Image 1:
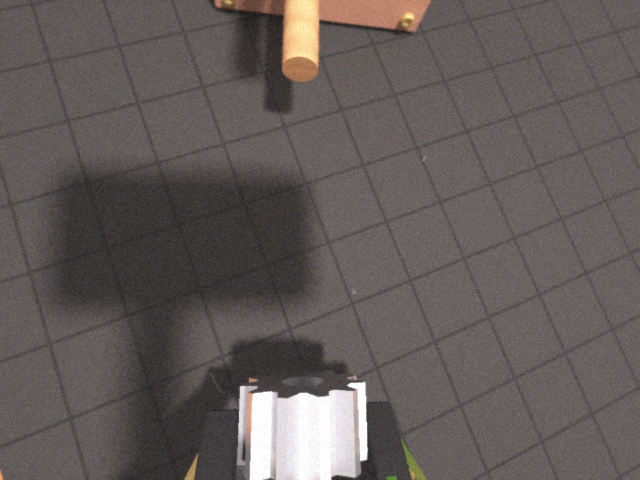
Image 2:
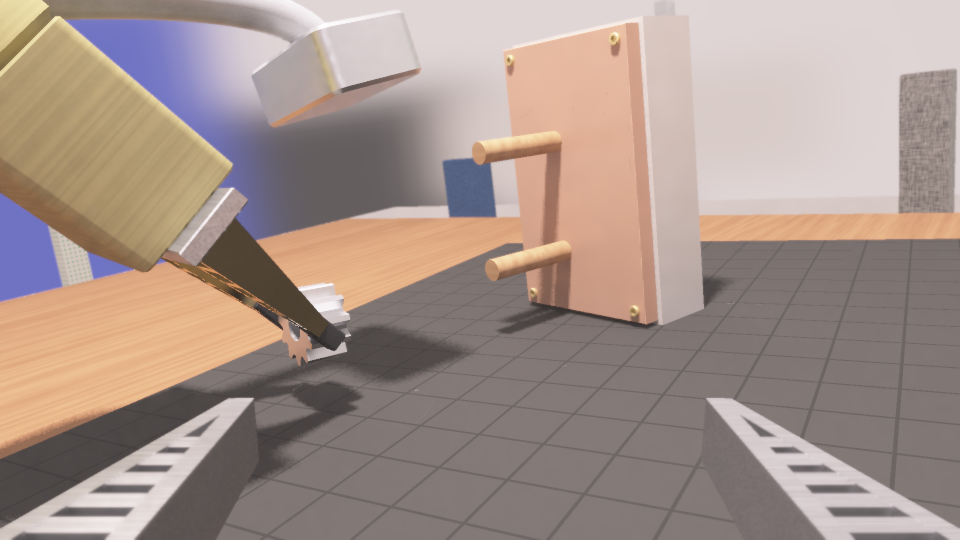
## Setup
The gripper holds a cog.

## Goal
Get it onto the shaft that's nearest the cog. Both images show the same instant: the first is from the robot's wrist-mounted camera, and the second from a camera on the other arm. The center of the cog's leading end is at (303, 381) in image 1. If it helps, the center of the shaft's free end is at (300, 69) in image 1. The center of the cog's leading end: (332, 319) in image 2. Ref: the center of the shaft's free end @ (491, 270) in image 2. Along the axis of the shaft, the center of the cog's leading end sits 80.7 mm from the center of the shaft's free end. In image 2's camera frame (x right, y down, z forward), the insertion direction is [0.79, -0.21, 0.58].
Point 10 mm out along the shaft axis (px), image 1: (299, 103)
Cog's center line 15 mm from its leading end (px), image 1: (303, 451)
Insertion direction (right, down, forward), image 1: [0.01, -0.99, 0.15]
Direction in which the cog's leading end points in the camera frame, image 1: [-0.01, -0.98, 0.21]
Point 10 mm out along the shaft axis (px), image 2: (474, 275)
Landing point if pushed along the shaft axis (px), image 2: (496, 273)
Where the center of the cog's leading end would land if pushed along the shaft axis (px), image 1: (309, 73)
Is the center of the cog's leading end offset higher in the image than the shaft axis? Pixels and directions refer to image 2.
No
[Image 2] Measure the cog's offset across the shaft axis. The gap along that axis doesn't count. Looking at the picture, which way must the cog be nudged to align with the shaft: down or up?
Up
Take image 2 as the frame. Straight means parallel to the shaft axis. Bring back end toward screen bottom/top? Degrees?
Toward screen bottom, 3°
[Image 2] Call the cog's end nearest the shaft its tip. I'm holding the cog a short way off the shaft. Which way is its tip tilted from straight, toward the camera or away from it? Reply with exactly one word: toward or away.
away
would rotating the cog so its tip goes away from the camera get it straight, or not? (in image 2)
no
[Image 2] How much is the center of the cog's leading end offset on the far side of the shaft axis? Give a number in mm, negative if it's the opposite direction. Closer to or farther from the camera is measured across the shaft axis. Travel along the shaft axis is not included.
-2.4
